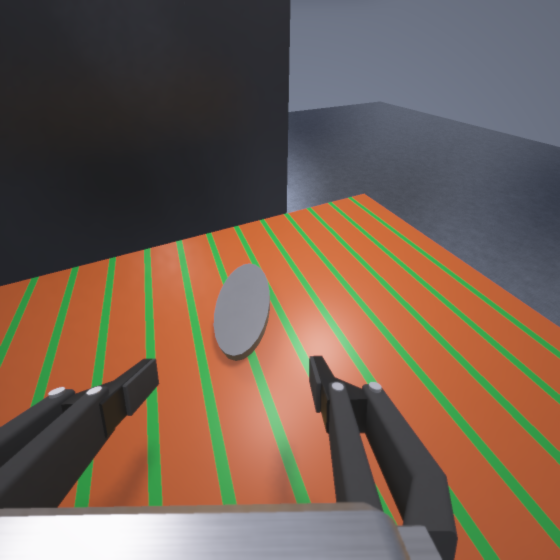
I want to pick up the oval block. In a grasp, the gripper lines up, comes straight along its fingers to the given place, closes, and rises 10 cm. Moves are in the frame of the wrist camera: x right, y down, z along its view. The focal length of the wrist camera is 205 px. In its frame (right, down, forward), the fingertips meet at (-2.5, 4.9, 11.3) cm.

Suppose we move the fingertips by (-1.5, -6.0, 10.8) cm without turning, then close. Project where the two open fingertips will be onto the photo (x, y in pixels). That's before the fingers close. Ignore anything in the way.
(204, 271) and (281, 270)

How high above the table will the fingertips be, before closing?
2.8 cm

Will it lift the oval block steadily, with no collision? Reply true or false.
false

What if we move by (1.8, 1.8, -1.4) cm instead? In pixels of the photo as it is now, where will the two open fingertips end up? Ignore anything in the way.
(177, 421) and (349, 418)

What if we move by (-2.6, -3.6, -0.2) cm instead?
(107, 306) and (261, 303)

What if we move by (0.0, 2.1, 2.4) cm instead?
(179, 385) and (303, 383)

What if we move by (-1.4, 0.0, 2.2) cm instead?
(157, 356) and (283, 354)
